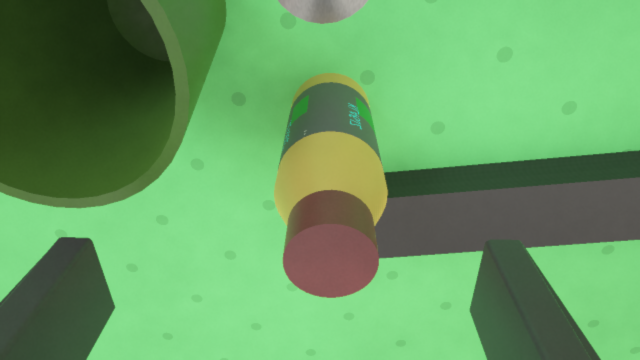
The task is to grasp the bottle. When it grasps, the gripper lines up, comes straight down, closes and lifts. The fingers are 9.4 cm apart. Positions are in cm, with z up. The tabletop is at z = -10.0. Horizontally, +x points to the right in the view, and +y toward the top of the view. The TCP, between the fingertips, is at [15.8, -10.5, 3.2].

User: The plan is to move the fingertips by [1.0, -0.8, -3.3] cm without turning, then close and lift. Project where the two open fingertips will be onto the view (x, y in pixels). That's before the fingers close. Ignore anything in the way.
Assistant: [186, 222] and [474, 223]

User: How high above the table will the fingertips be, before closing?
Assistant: 9.9 cm

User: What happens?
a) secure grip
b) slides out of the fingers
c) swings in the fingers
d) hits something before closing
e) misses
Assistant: a
